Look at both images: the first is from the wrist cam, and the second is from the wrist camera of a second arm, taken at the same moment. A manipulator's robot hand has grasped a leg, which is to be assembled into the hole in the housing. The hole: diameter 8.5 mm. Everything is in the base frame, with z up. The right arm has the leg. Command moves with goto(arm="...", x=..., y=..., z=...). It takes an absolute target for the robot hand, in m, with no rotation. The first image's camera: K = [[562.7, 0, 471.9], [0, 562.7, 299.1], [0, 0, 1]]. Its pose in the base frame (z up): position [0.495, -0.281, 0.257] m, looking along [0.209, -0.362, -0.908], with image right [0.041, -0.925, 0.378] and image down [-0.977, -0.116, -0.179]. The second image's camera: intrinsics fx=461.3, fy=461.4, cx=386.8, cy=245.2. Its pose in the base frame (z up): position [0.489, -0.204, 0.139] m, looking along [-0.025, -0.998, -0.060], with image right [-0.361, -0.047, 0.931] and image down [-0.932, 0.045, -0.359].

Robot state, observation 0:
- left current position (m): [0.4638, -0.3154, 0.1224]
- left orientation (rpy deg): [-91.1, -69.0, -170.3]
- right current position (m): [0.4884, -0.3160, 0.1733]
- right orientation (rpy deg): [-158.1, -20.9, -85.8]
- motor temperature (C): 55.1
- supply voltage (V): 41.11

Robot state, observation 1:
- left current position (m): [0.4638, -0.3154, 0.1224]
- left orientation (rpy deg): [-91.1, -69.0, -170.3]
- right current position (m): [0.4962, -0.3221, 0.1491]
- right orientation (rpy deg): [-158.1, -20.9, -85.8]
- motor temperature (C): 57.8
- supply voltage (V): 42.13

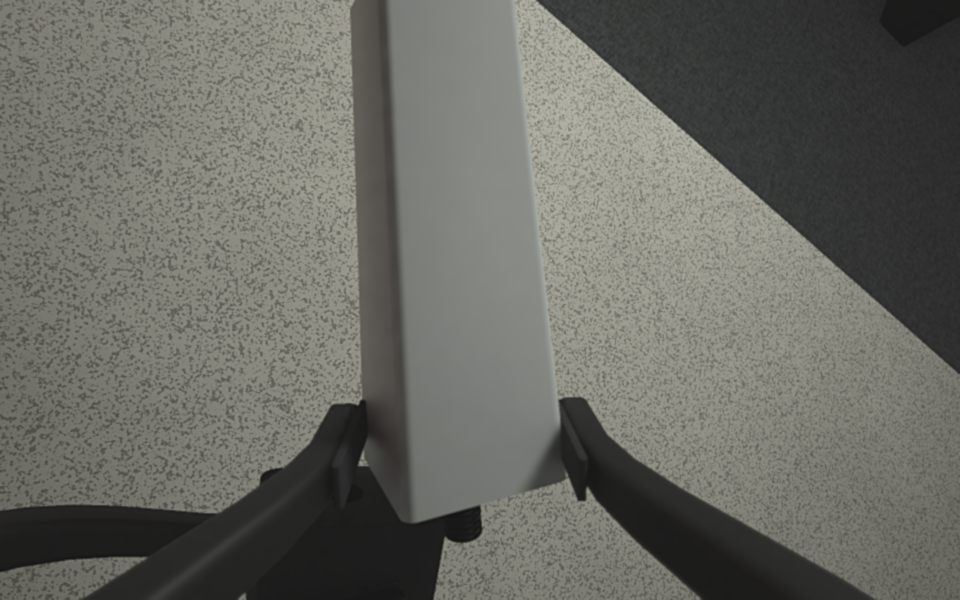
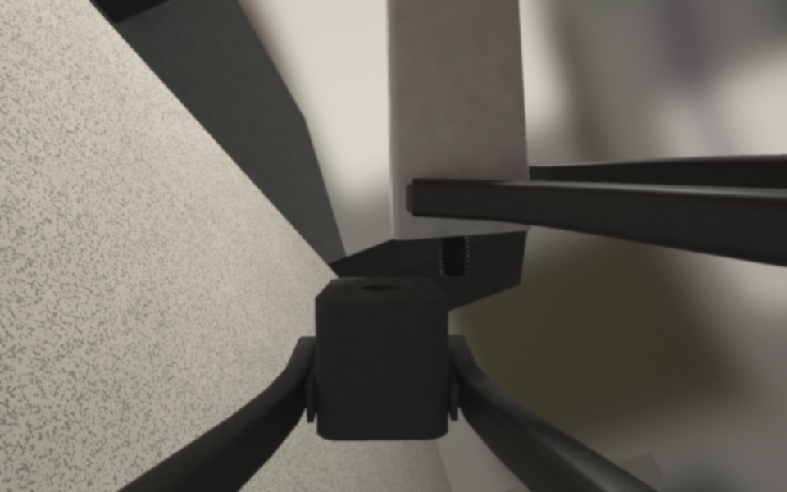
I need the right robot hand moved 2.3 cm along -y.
goto(arm="right", x=0.4962, y=-0.3451, z=0.1491)
